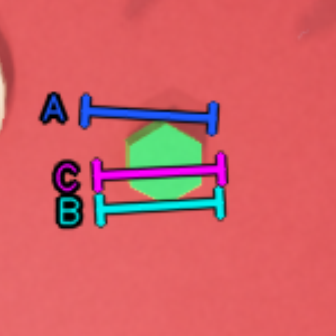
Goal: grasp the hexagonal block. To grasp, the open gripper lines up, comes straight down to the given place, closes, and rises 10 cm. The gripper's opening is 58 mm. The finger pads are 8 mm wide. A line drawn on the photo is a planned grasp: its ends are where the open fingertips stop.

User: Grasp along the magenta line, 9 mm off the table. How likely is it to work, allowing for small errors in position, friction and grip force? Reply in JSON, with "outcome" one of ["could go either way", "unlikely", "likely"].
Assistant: {"outcome": "likely"}
